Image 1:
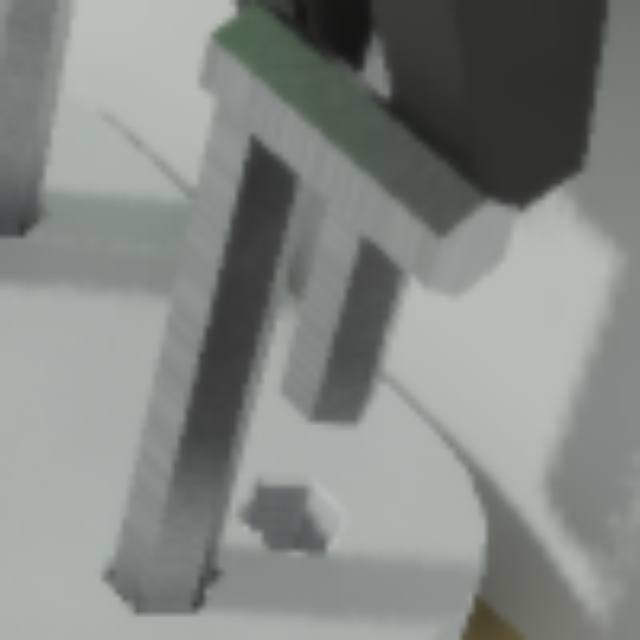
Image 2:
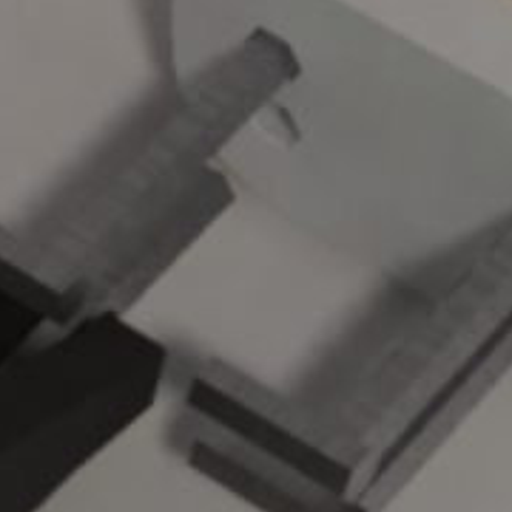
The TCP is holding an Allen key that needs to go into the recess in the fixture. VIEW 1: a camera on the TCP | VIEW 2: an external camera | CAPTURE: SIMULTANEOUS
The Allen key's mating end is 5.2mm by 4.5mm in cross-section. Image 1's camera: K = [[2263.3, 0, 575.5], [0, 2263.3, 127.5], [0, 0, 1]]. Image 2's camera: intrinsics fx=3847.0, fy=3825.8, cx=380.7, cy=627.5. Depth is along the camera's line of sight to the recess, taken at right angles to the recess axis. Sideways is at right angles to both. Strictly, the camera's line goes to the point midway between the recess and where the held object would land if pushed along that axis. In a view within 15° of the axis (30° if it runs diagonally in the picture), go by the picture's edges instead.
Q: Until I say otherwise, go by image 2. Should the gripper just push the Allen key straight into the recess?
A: Yes. It's lined up and straight, so guide it straight in.
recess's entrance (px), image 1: (293, 514)
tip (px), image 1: (326, 398)
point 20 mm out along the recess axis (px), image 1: (374, 223)
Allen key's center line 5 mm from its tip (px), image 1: (346, 325)
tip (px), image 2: (213, 181)
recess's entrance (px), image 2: (272, 121)
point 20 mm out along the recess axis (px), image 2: (131, 266)
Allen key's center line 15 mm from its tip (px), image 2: (106, 292)
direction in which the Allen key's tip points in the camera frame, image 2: [0.58, -0.68, 0.45]
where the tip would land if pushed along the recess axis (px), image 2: (272, 121)
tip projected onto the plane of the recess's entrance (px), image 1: (293, 514)
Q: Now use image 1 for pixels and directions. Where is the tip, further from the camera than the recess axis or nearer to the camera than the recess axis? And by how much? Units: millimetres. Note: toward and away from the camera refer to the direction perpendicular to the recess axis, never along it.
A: 0.0 mm
